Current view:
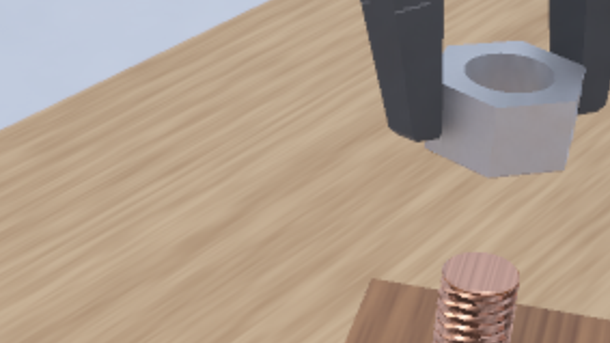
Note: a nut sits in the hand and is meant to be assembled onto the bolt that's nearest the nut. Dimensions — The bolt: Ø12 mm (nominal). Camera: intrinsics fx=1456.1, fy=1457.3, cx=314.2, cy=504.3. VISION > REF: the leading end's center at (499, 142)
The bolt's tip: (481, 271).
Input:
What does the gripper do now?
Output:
It's lined up and straight, so push it straight on.
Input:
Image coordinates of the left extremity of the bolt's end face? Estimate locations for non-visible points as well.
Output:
(442, 266)
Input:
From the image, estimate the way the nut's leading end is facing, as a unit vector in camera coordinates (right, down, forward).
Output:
[-0.05, 0.75, 0.65]
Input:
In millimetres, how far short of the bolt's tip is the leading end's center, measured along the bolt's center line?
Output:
21 mm
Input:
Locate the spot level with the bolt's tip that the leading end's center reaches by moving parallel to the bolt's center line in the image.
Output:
(481, 271)
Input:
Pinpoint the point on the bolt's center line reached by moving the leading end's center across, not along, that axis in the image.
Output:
(499, 142)
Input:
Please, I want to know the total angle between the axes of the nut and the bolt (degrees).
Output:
0
